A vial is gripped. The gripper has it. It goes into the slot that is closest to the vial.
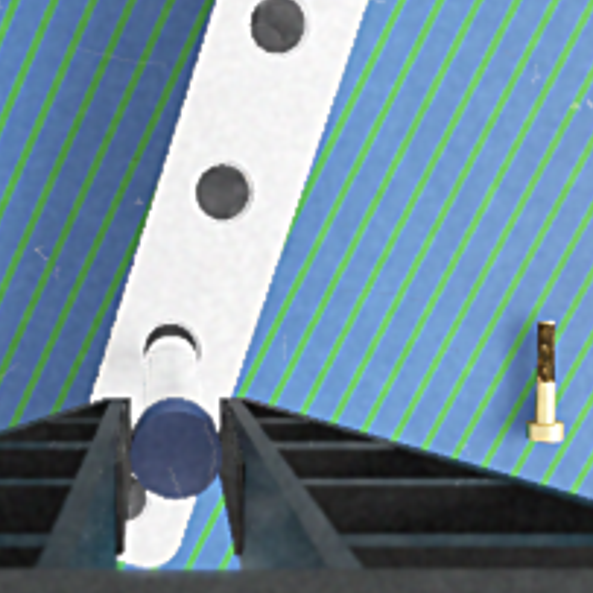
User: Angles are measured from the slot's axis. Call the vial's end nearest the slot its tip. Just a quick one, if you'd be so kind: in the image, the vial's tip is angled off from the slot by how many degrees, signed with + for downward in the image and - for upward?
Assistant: -2.1°

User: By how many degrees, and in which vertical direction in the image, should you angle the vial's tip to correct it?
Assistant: 2.1° down

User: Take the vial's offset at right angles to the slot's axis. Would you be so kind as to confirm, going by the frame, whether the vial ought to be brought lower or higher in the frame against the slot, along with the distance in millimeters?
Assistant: Higher, 1.2 mm

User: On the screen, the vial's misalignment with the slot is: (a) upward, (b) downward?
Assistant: (b) downward
